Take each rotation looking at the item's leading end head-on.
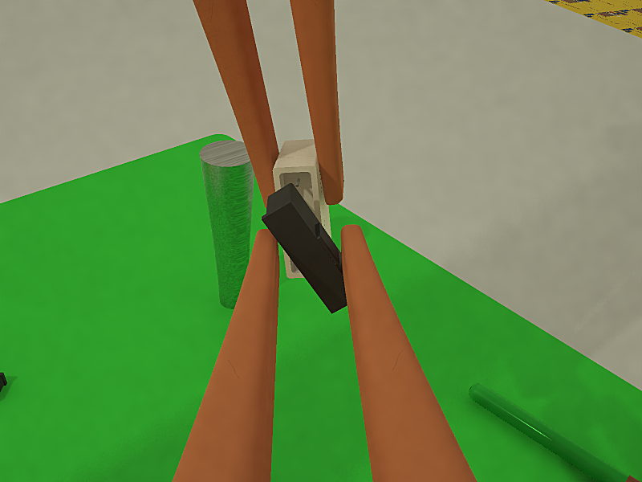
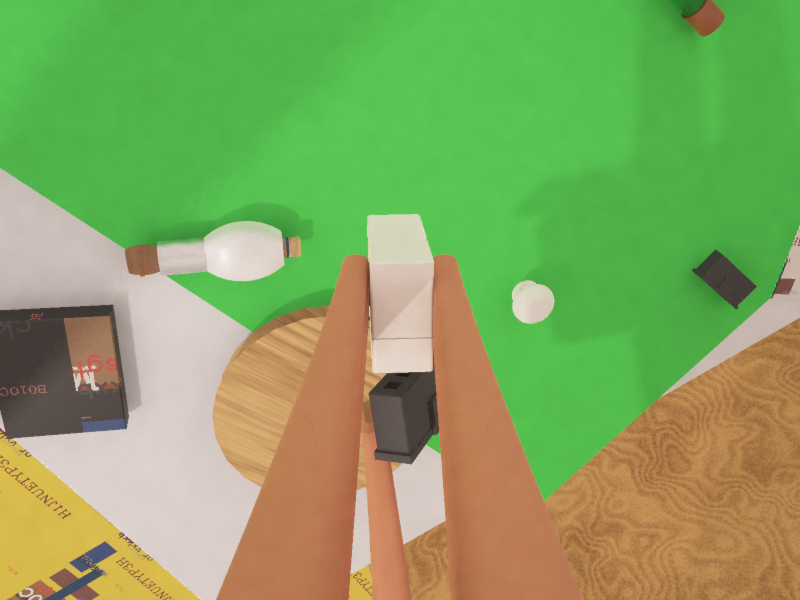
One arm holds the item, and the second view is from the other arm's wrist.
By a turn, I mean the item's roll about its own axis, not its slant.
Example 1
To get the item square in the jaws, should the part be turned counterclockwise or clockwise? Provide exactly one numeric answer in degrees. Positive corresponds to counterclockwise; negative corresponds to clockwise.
30
